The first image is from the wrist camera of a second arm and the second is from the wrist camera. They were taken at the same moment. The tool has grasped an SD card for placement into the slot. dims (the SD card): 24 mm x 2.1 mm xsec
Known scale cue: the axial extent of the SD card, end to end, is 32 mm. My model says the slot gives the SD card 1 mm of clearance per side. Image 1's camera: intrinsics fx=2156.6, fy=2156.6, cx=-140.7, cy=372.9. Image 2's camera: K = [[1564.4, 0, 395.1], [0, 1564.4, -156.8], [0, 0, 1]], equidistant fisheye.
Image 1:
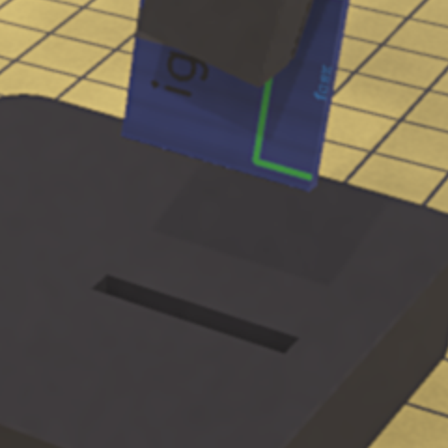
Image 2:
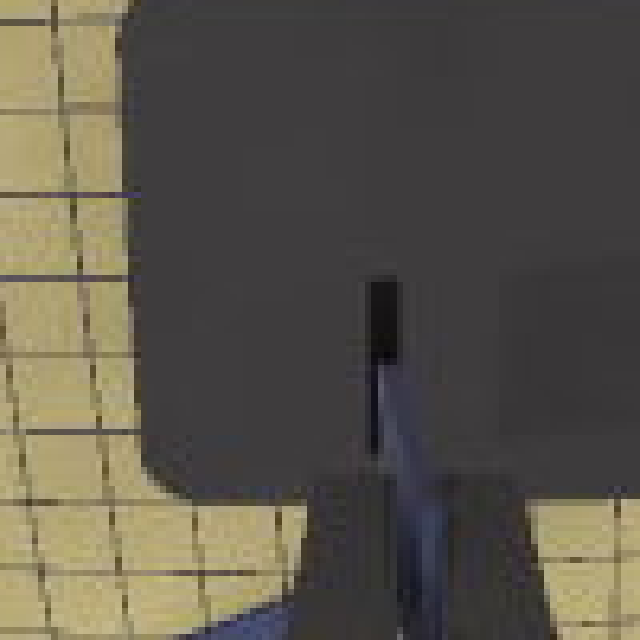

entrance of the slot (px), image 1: [193, 313]
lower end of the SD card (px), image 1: [216, 162]
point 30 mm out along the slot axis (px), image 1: [214, 88]
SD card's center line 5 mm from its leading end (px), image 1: [223, 121]
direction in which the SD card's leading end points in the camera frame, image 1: [-0.07, 0.89, 0.46]
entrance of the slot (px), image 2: [383, 369]
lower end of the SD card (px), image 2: [388, 453]
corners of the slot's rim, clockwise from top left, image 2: [366, 278], [399, 278], [399, 456], [367, 455]
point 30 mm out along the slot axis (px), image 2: [380, 489]
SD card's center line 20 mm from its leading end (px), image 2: [412, 545]
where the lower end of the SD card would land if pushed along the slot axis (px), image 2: [389, 375]
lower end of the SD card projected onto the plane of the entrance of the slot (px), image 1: [202, 312]

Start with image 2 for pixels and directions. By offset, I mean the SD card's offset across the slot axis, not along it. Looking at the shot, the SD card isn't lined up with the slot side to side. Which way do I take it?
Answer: Left

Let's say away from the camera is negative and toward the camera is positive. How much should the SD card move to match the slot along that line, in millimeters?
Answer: +0.8 mm

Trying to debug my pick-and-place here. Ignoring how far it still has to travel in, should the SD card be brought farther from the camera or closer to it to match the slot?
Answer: Closer

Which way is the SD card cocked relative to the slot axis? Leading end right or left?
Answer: left

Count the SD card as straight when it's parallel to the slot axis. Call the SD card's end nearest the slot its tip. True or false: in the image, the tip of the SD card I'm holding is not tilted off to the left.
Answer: False

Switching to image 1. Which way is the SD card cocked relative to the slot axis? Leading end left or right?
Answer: left

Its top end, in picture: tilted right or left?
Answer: right
